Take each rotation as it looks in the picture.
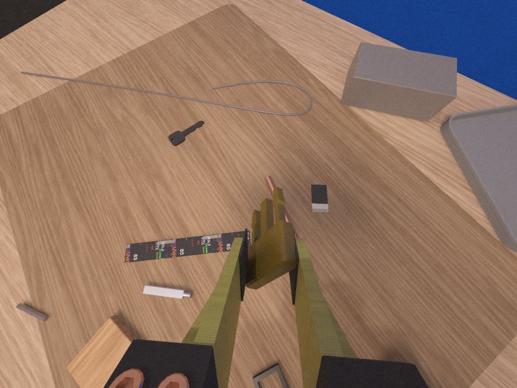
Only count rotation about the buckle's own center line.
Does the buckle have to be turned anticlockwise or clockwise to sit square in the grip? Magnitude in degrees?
Anticlockwise, 32°
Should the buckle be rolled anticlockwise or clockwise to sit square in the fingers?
Anticlockwise
